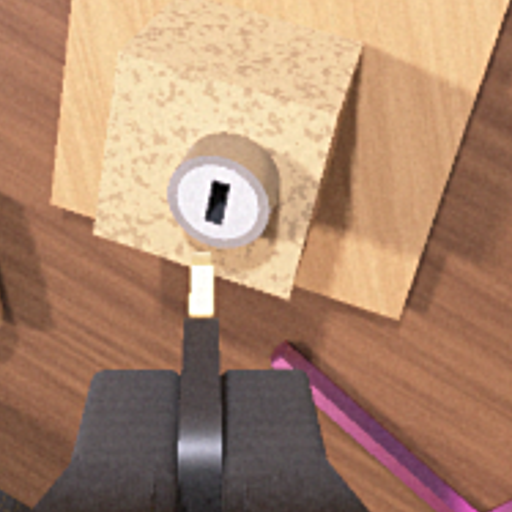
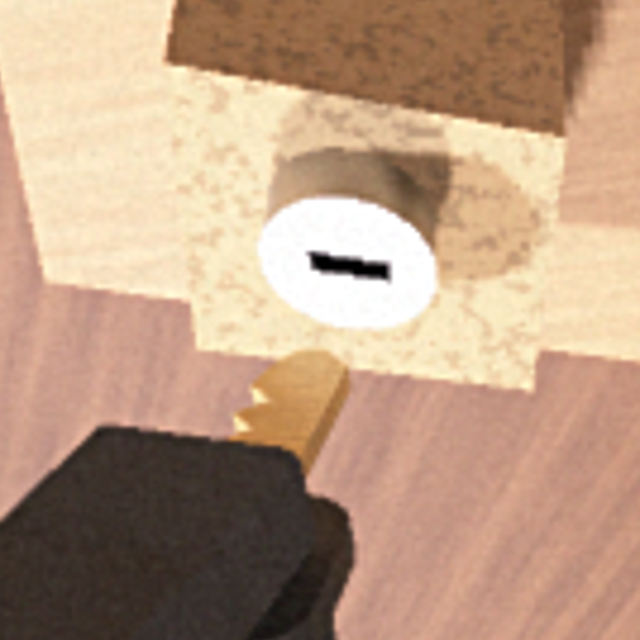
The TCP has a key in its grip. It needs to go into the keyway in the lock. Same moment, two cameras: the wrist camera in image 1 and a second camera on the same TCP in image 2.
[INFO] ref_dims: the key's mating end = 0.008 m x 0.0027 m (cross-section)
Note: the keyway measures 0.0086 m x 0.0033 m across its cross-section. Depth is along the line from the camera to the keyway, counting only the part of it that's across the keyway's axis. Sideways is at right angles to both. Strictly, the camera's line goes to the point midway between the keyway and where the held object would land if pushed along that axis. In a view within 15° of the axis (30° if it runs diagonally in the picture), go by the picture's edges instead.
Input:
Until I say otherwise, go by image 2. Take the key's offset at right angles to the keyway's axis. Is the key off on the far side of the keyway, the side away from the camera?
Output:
No

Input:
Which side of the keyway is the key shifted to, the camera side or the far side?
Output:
The camera side, 2.3 mm.

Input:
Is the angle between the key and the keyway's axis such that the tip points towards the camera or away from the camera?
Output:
away

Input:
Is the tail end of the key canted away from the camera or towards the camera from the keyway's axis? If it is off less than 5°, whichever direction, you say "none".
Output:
towards

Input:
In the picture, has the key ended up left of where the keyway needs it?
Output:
Yes

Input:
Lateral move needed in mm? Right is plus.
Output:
2.6 mm

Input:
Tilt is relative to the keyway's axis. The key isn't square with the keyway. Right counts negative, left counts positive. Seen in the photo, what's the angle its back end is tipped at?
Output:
11°

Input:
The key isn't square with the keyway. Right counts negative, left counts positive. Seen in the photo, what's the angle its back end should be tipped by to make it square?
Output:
-11°

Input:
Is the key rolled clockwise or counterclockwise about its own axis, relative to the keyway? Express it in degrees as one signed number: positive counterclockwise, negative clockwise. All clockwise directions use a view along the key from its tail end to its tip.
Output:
10
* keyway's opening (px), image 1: [217, 202]
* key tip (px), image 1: [201, 258]
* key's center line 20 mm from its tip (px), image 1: [201, 343]
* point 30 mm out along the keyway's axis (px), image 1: [152, 324]
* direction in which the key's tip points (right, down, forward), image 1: [-0.04, -0.26, 0.96]
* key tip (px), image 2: [315, 360]
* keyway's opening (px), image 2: [349, 266]
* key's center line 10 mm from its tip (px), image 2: [289, 408]
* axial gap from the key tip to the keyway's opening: 17.3 mm
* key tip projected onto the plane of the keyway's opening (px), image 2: [325, 245]
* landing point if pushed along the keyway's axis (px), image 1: [234, 195]

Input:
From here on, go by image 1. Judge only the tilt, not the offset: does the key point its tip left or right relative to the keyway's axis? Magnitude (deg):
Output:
13° left

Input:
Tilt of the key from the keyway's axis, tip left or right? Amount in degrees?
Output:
13° left
